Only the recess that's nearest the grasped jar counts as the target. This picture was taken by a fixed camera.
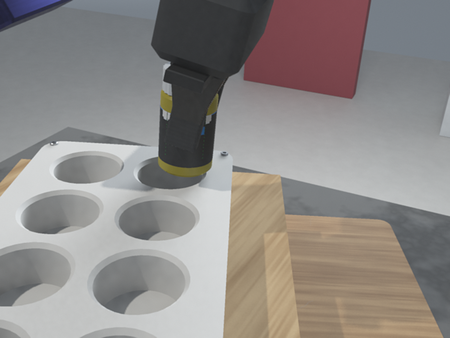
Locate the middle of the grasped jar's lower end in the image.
[184, 165]
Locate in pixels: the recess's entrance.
[170, 171]
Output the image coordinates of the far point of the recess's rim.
[170, 157]
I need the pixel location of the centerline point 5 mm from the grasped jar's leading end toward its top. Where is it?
[185, 158]
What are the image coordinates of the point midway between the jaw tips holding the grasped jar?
[190, 130]
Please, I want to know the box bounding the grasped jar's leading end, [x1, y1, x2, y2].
[161, 155, 208, 177]
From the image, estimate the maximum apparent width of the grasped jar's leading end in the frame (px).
47 px
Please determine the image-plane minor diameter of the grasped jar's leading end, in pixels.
22 px
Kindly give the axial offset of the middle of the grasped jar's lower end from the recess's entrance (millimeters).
4 mm
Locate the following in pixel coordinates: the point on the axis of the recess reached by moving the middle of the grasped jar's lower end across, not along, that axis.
[170, 165]
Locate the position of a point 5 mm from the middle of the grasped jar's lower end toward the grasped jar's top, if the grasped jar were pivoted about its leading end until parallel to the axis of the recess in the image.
[185, 158]
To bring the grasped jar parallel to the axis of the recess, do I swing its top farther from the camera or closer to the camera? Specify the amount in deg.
farther, 1 deg
